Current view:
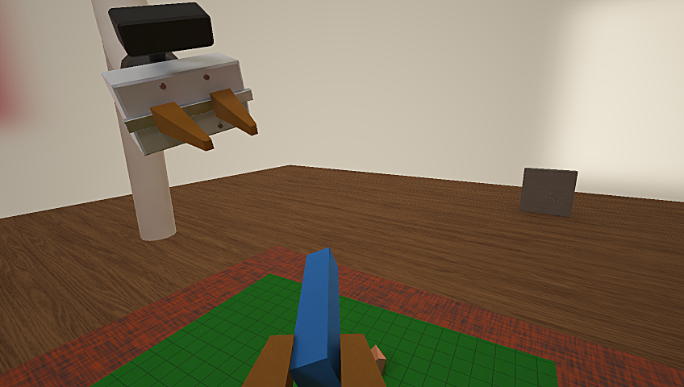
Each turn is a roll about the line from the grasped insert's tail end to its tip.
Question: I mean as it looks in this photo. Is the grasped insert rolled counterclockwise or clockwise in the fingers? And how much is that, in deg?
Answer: counterclockwise, 21.5°
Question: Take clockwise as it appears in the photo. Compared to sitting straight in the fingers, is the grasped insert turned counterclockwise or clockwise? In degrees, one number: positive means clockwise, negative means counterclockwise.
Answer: -21.5
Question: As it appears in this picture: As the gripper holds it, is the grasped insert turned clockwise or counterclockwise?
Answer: counterclockwise
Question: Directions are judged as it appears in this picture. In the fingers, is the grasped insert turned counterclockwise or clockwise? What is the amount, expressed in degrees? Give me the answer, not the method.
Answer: counterclockwise, 21.5°
